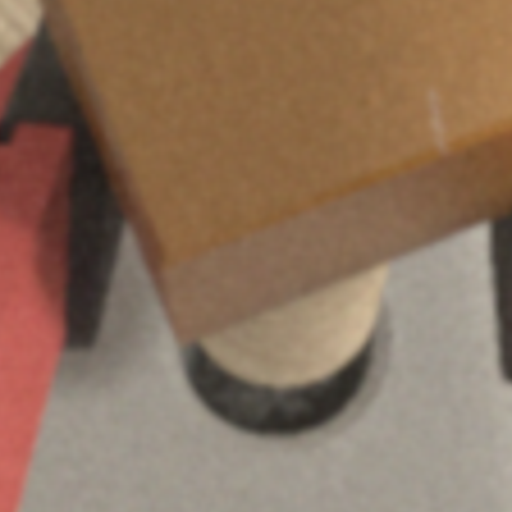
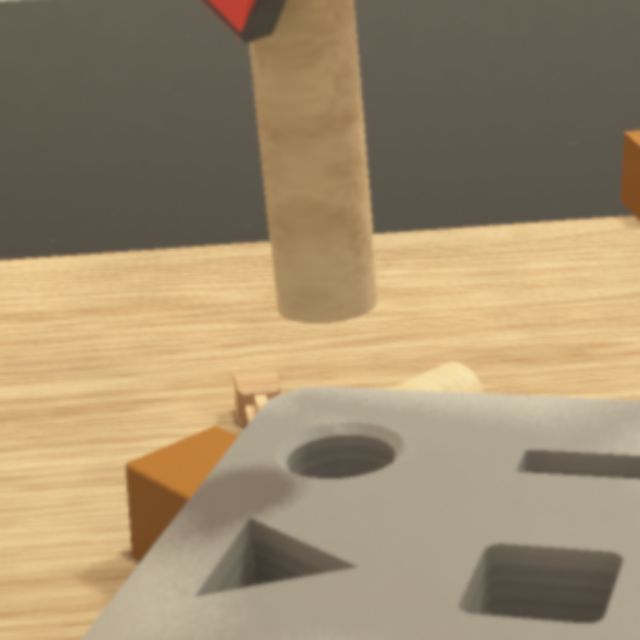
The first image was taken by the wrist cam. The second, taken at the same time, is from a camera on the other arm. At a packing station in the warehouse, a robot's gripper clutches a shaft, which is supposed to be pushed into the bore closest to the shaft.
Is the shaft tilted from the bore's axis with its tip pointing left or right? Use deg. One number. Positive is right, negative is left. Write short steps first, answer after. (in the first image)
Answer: Tip at (281, 288)
50 mm back along its center line: (285, 161)
If it were straight, that would be at (285, 161)
The difference has a component of 0.0 px left
At about 14.87 px/mm, that's 0.0 / 14.87 = 0.0 mm
Its rear end leans asin(0.0 / 50) = 0° that way
Answer: 0
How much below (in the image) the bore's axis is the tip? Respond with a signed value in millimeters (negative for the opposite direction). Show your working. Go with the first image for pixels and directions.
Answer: Tip at (281, 288), bore at (276, 336)
Gap along the axis ≈ 26.9 mm
Pushed straight in, it lands at (279, 336)
Its miss has a component of 0.4 px up in the image
Scale that way ≈ 10.37 px/mm
Offset = 0.4 / 10.37 = 0.0 mm
Answer: 0.0
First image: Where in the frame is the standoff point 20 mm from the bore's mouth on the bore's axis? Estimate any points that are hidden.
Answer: (276, 301)
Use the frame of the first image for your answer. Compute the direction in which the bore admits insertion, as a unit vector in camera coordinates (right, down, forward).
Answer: [0.01, 0.25, 0.97]
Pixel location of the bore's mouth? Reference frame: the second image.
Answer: (339, 449)
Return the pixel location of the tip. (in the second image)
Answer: (327, 304)
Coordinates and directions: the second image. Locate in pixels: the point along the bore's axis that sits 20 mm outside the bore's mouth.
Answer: (330, 343)
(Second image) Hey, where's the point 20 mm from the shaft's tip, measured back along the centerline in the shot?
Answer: (317, 190)
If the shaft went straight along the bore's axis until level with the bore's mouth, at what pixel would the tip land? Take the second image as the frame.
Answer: (341, 449)
